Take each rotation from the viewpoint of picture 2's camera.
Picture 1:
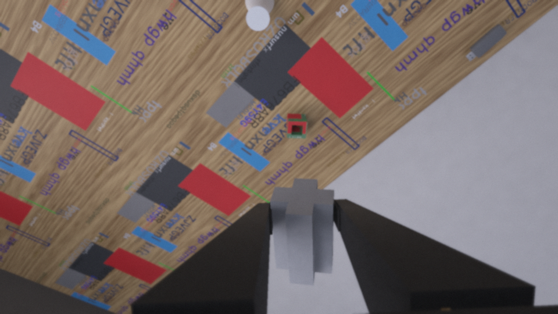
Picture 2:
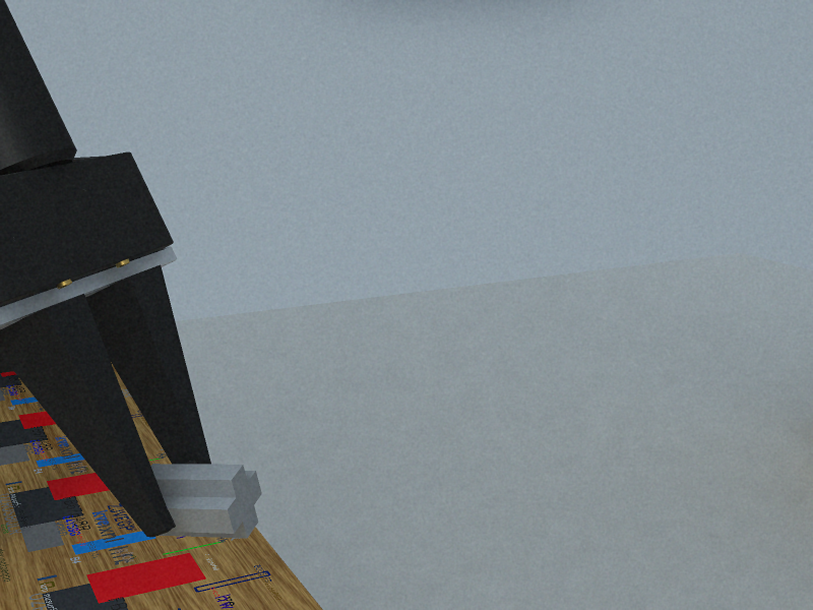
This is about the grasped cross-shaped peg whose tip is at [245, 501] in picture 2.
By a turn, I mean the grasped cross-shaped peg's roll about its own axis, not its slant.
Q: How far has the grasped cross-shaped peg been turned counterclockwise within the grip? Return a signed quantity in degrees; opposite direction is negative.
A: 11
